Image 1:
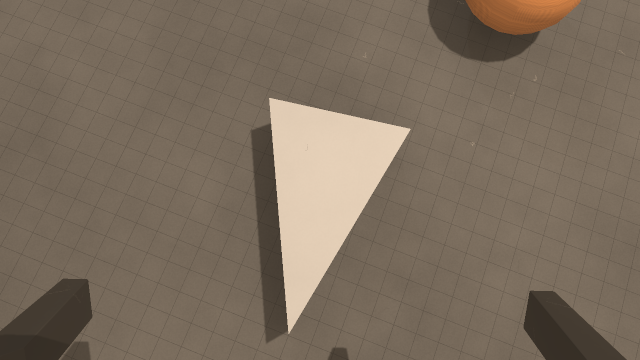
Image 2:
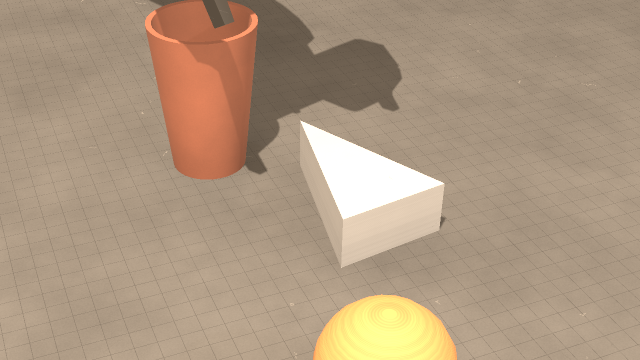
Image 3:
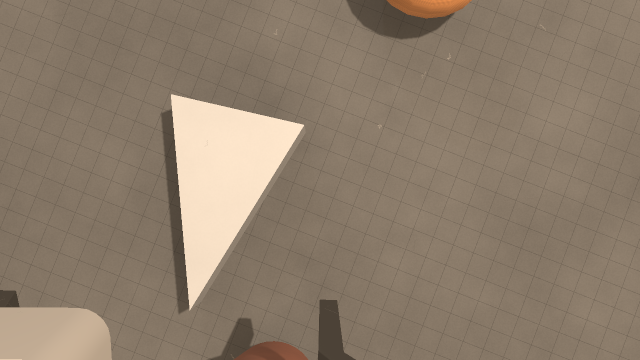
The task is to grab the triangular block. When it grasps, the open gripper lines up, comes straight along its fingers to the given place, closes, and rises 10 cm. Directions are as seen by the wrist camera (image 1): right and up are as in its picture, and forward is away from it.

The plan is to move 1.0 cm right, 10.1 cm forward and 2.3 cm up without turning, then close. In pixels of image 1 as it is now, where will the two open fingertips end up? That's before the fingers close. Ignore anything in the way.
(216, 195) and (454, 201)

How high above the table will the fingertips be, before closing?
2.8 cm

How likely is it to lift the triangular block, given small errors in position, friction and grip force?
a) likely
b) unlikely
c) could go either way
c

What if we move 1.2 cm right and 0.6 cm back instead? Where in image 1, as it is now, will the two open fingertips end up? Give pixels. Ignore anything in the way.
(129, 305) and (589, 316)

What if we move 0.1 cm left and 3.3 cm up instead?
(86, 167) and (522, 180)

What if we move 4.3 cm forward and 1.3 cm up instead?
(150, 229) and (472, 238)

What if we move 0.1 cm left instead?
(87, 298) and (523, 309)

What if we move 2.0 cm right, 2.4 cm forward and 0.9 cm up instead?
(194, 248) and (557, 258)

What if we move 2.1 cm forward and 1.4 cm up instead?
(126, 233) and (496, 243)

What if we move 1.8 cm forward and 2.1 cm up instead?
(120, 210) and (499, 220)
